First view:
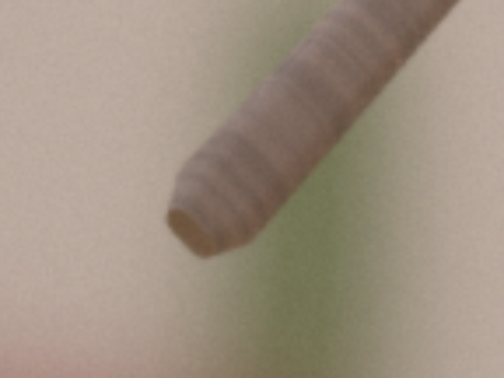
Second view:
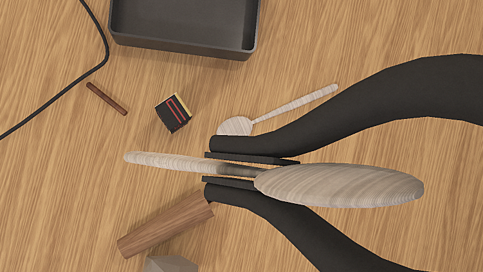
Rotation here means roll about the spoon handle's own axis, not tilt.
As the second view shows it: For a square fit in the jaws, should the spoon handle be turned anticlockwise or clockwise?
Clockwise
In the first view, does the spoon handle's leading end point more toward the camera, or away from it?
Toward
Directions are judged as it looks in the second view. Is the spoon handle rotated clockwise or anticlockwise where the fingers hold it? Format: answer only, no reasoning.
Anticlockwise
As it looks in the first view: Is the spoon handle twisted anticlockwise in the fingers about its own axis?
No
